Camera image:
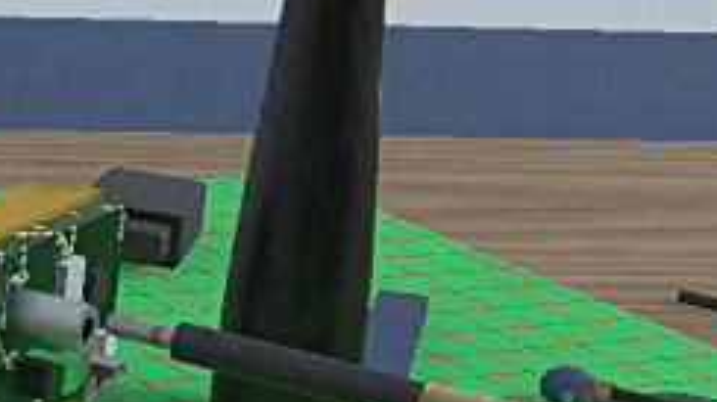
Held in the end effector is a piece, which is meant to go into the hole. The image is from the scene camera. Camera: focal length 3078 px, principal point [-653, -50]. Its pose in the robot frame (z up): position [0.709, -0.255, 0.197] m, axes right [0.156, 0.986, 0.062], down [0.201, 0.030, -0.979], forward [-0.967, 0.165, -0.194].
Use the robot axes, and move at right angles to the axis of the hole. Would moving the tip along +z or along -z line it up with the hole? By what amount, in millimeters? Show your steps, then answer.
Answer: Move toward the bottom of the picture ≈ 2.1 mm, along [0.21, -0.23, -0.95]
Move to the far side ≈ 3.4 mm, along [-0.65, 0.70, -0.31]
z: 2.1 × -0.95 + 3.4 × -0.31 = -3.0 mm
Answer: 3.0 mm -z

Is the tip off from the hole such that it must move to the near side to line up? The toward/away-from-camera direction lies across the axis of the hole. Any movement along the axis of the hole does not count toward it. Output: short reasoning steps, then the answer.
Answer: Tip at [110, 323], hole at [87, 329]
Gap along the axis ≈ 5.2 mm
Pushed straight in, it lands at [83, 316]
Its miss has a component of 7.5 px to the near side
Scale that way ≈ 2.18 px/mm
Offset = 7.5 / 2.18 = 3.4 mm
Answer: No

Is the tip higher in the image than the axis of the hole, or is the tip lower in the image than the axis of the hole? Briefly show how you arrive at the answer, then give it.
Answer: Tip at [110, 323], hole at [87, 329]
Gap along the axis ≈ 5.2 mm
Pushed straight in, it lands at [83, 316]
Its miss has a component of 11.6 px toward the top of the picture
Scale that way ≈ 5.64 px/mm
Offset = 11.6 / 5.64 = 2.1 mm
Answer: Higher

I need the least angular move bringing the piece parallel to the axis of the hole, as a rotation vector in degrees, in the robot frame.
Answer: [0, 0, 0]

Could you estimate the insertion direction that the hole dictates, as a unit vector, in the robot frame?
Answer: [-0.73, -0.68, 0.00]

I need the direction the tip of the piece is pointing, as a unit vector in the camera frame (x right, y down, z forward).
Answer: [-0.79, -0.17, 0.60]

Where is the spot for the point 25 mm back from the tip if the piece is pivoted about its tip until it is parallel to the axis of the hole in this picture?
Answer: [246, 358]
